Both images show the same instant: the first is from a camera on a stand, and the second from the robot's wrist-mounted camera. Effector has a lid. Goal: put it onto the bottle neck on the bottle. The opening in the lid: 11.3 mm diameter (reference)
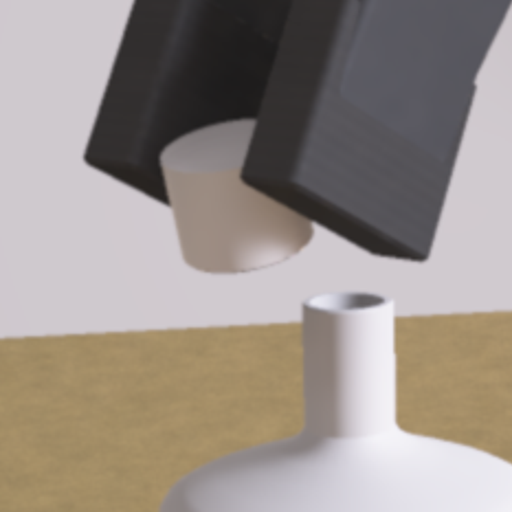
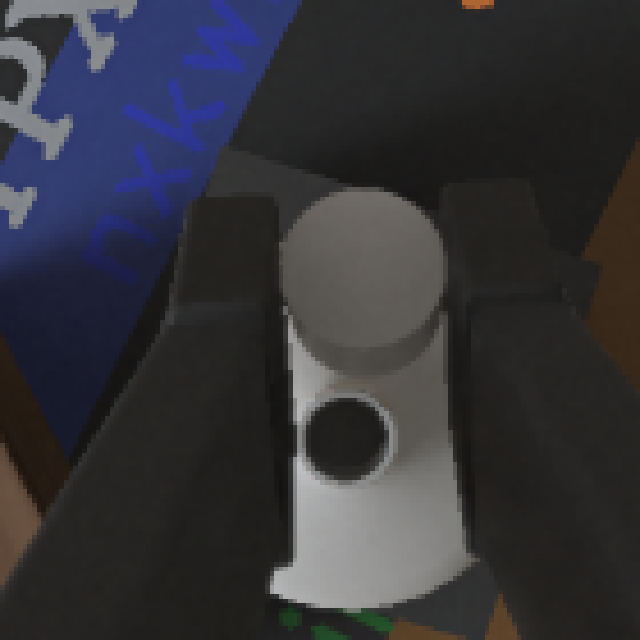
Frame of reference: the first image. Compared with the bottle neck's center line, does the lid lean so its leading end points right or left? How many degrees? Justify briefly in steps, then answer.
Leading end at (248, 245)
10 mm back along its center line: (230, 159)
If it were straight, that would be at (246, 152)
The difference has a component of 15.4 px left
At about 9.56 px/mm, that's 15.4 / 9.56 = 1.6 mm
Its tail end leans asin(1.6 / 10) = 9° that way, so its leading end points right
So: right, 9 degrees
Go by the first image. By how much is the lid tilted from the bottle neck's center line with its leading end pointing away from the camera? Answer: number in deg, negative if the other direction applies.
12
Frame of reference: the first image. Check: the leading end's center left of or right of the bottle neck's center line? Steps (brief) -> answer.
Leading end at (248, 245), bottle neck at (347, 301)
Gap along the axis ≈ 8.2 mm
Pushed straight on, it lands at (250, 321)
Its miss has a component of 97.2 px left
Scale that way ≈ 9.22 px/mm
Offset = 97.2 / 9.22 = 10.5 mm
So: left
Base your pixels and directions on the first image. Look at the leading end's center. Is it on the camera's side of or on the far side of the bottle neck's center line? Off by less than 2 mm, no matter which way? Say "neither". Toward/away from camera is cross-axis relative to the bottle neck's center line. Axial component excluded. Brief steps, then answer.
Leading end at (248, 245), bottle neck at (347, 301)
Gap along the axis ≈ 8.2 mm
Pushed straight on, it lands at (250, 321)
Its miss has a component of 17.3 px towards the camera
Scale that way ≈ 2.07 px/mm
Offset = 17.3 / 2.07 = 8.4 mm
So: camera's side
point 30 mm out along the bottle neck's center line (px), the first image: (342, 31)
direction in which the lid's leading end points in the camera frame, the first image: [0.15, 0.92, 0.36]
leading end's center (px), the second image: (365, 303)
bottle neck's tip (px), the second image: (346, 439)
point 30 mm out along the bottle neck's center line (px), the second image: (341, 472)
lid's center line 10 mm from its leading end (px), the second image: (363, 272)
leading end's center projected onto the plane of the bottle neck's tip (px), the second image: (365, 303)
